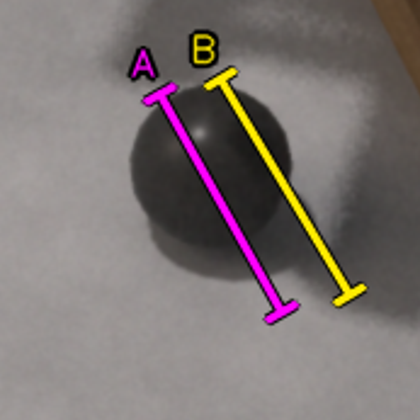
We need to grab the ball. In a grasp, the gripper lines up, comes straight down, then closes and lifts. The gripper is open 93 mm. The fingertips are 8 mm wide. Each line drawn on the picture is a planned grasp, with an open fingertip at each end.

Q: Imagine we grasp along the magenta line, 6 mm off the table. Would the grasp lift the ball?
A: Yes
